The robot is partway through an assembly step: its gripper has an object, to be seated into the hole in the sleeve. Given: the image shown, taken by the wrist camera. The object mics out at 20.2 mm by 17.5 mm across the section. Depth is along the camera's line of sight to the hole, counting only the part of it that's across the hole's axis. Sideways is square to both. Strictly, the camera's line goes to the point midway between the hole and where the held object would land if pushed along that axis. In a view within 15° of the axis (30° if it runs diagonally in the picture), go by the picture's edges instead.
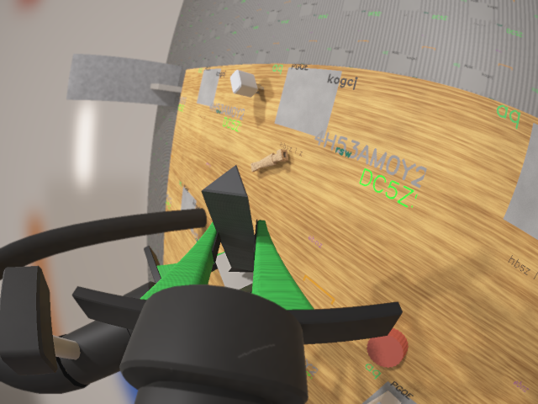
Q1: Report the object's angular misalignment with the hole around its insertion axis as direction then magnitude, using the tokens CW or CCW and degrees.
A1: CW 6.9
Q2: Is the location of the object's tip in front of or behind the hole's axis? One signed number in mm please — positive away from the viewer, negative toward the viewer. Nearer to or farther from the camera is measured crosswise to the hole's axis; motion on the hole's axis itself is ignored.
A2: -6
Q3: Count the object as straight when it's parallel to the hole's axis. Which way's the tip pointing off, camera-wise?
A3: Away from the camera.
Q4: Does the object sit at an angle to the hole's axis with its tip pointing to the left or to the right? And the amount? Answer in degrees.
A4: left, 5.0°
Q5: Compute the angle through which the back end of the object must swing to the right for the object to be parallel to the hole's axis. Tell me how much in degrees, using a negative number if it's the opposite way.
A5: -5.0
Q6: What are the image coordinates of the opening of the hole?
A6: (243, 264)
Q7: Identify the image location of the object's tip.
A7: (248, 262)
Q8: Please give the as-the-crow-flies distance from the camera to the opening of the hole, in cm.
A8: 17.3 cm
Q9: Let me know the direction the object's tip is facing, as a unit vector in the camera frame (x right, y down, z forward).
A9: [0.04, 0.63, 0.77]
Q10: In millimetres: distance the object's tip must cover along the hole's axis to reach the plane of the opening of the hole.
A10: 9 mm
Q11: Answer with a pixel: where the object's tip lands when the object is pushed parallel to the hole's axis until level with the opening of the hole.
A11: (251, 268)
